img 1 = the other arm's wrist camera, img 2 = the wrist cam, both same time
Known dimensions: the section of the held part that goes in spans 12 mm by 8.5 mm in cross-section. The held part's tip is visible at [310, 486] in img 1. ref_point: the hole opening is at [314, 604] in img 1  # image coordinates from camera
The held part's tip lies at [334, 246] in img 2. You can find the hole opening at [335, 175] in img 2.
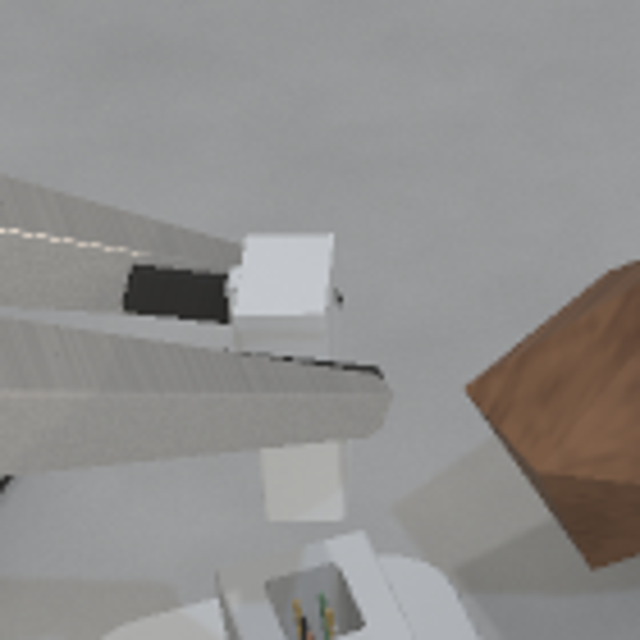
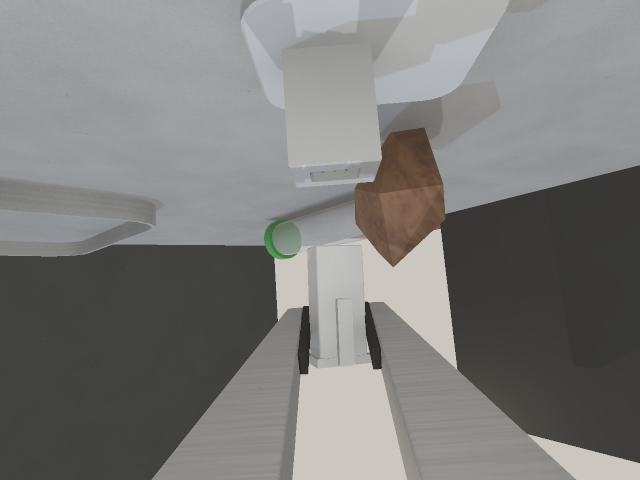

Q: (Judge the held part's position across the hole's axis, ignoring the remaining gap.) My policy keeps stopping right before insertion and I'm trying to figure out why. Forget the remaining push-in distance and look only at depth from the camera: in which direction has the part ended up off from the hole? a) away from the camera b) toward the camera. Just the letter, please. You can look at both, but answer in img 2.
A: a

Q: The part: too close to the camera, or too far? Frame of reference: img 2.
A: Too far

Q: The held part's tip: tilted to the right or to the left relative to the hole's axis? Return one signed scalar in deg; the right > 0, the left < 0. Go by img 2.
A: 2

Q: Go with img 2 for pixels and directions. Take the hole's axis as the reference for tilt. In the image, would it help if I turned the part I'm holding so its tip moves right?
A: No

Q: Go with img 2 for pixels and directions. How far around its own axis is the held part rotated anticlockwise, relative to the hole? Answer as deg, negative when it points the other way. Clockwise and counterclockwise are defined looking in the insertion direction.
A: -20

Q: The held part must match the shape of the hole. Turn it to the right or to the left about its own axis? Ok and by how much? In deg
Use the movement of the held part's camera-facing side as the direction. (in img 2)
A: 20° left

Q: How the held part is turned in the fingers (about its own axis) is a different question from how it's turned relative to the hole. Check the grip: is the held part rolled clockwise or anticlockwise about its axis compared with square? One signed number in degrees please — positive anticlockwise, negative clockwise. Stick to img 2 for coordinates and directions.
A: -20

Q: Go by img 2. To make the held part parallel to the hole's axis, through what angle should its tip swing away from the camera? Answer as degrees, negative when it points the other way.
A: 1

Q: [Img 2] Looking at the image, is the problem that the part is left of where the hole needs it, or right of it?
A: It's left of it.
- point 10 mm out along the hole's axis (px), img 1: [303, 536]
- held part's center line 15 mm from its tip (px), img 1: [297, 375]
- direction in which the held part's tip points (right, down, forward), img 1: [0.02, 0.74, 0.67]
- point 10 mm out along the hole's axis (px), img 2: [338, 214]
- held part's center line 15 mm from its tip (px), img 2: [336, 307]
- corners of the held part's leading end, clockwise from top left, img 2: [306, 248], [316, 245], [363, 244], [349, 248]
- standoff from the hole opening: 17.9 mm
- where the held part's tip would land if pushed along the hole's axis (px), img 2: [328, 177]
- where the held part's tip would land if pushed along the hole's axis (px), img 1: [329, 610]
